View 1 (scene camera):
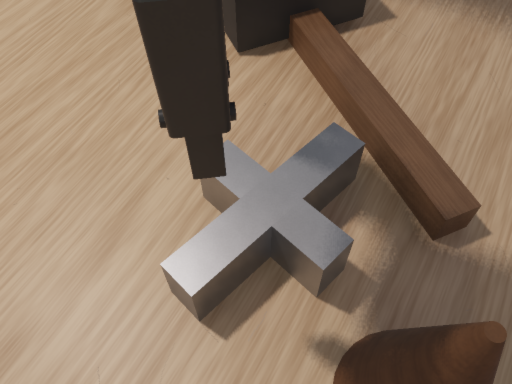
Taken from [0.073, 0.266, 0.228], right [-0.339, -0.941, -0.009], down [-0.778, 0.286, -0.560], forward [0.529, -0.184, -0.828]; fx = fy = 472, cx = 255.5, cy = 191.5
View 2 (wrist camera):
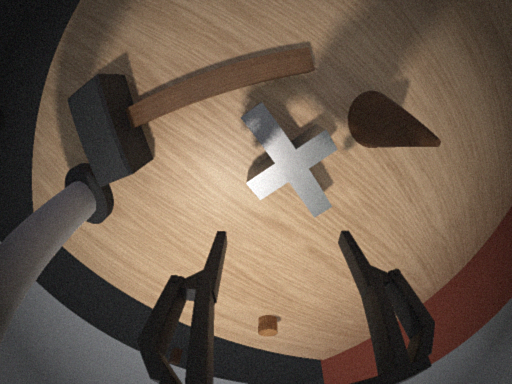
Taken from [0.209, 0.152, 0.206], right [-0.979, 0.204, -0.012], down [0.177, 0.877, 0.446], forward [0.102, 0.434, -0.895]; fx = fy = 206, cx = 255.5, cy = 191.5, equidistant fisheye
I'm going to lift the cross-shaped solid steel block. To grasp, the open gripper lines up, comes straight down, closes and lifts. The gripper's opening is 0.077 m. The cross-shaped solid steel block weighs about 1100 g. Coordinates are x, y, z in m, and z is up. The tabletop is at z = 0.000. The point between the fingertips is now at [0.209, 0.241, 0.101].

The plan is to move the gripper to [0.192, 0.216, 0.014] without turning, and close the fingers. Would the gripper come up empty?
No

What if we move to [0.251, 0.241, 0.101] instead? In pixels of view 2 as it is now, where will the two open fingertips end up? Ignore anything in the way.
[172, 244] and [280, 248]

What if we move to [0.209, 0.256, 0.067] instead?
[237, 226] and [326, 226]
